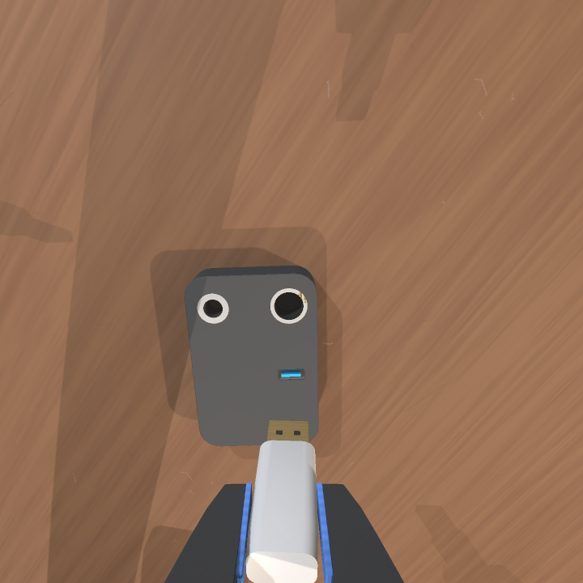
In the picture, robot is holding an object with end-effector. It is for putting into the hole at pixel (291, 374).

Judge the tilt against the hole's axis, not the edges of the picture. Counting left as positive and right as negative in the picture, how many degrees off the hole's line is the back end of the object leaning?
3°
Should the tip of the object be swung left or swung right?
It should be swung left.
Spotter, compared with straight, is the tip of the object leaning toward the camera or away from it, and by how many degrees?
Toward the camera, 4°
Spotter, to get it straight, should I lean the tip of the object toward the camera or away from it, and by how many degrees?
Away from the camera, 4°
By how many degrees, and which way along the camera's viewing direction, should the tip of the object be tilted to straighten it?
4° away from the camera
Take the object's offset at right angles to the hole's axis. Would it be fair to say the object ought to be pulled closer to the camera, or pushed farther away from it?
pushed
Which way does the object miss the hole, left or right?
left
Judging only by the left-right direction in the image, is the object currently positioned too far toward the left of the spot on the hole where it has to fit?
Yes
